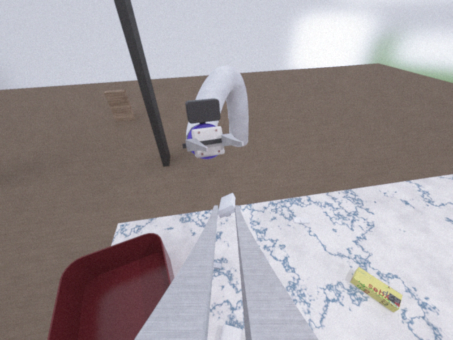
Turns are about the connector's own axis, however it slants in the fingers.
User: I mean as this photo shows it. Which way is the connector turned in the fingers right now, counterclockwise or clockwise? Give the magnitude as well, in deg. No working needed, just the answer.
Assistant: counterclockwise, 25.9°
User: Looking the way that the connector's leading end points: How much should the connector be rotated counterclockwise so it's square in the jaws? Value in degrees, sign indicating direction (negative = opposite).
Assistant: -25.9
